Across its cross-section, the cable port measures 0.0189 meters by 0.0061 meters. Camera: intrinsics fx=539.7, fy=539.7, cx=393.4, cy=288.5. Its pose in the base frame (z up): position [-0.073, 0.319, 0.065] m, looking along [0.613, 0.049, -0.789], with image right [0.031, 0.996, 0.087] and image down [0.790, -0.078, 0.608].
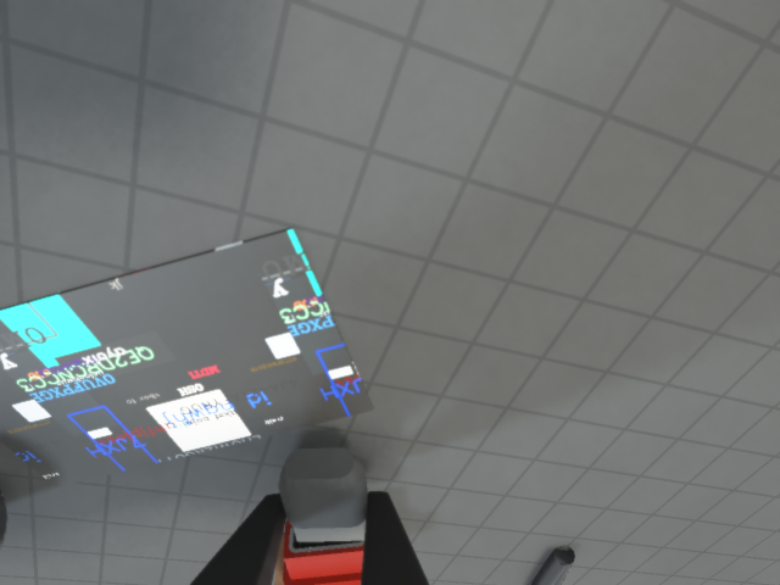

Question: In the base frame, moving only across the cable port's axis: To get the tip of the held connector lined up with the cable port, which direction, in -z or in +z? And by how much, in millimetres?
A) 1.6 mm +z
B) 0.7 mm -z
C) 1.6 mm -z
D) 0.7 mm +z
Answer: C
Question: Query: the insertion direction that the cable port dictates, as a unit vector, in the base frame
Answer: [1.00, 0.00, 0.00]
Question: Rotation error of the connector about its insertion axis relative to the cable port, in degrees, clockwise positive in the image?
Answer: +5
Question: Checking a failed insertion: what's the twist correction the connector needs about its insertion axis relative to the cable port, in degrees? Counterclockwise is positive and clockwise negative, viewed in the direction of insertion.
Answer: 5°
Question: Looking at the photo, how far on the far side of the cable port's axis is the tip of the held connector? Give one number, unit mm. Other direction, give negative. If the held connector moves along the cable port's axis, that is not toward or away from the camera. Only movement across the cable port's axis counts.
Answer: -1.9
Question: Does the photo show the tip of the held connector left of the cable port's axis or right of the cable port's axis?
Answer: Right
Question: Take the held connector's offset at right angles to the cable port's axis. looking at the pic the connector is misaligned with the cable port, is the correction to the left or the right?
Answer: to the left
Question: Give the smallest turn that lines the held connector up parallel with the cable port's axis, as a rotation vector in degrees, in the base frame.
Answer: [0, 0, 0]
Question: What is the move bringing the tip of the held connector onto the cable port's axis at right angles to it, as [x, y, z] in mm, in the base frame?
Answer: [0.0, -1.8, -1.6]
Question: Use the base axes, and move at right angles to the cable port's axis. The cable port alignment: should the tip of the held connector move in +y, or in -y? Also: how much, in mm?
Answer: -y, 1.8 mm
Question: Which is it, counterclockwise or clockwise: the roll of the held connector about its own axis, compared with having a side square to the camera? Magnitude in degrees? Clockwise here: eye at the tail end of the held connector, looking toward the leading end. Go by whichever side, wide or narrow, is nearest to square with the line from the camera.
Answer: Clockwise, 15°
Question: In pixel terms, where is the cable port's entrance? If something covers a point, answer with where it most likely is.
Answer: [327, 534]
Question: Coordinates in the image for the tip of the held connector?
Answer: [332, 531]
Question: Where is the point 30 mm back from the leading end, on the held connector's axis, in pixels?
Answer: [319, 464]
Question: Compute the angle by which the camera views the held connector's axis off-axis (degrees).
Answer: 29°
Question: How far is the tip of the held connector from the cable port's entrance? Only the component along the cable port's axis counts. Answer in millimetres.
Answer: 4.5 mm
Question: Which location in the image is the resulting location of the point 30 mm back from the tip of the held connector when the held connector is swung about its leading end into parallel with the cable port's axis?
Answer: [319, 464]
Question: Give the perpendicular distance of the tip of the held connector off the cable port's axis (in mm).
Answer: 2.4 mm
